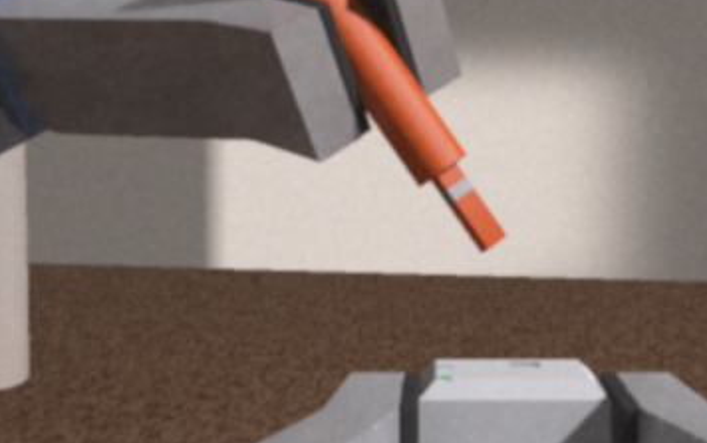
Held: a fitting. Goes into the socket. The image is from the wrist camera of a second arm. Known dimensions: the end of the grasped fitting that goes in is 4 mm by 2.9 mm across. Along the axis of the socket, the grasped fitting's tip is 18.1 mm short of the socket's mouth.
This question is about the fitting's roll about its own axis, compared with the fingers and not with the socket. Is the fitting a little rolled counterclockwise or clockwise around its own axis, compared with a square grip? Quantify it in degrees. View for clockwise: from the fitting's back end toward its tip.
Hard to tell from this view: somewhere between 23° clockwise and 13° counterclockwise. I'd look again from closer, or from another side.
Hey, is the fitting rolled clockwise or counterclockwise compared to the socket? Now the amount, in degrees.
Can't tell exactly from this view: probably between 3° clockwise and 33° counterclockwise. A closer look or another angle would help.
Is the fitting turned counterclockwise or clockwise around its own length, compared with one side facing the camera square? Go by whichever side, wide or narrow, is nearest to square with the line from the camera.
counterclockwise
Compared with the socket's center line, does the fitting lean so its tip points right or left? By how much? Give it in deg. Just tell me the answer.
35° right
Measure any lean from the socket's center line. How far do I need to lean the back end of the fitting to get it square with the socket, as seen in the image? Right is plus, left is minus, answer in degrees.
35°
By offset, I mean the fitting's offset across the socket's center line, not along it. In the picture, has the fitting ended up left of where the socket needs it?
Yes
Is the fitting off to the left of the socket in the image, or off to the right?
It's off to the left.
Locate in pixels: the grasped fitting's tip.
[494, 244]
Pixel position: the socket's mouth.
[524, 364]
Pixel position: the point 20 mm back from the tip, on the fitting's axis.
[419, 137]
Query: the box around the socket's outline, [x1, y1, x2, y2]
[508, 361, 540, 366]
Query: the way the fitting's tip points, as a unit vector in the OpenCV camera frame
[0.57, 0.82, -0.07]
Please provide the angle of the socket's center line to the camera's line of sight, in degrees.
78
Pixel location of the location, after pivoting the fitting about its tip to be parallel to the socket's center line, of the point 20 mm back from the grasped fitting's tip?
[494, 114]
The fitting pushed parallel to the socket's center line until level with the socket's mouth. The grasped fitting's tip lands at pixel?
[494, 363]
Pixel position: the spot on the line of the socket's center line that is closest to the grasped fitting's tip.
[523, 244]
